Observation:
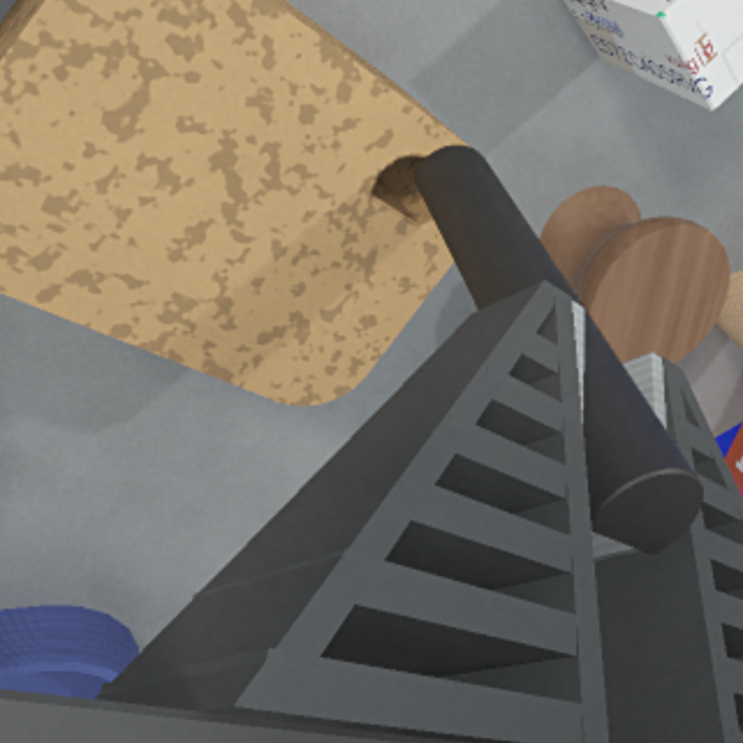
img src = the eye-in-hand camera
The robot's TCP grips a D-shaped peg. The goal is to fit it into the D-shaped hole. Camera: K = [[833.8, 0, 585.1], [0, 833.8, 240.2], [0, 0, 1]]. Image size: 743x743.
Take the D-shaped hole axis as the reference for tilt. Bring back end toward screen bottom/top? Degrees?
Toward screen top, 6°

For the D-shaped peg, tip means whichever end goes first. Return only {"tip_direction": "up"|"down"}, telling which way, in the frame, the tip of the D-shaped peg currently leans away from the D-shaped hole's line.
{"tip_direction": "up"}

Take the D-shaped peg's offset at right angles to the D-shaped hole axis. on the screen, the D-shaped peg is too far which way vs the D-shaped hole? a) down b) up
b

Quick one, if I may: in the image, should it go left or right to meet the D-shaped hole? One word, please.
left

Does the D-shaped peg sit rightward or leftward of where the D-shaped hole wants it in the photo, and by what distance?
Rightward, 5.8 mm

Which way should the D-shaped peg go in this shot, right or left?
It should go left.

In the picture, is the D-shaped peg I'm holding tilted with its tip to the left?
No

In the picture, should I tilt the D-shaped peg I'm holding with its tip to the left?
Yes
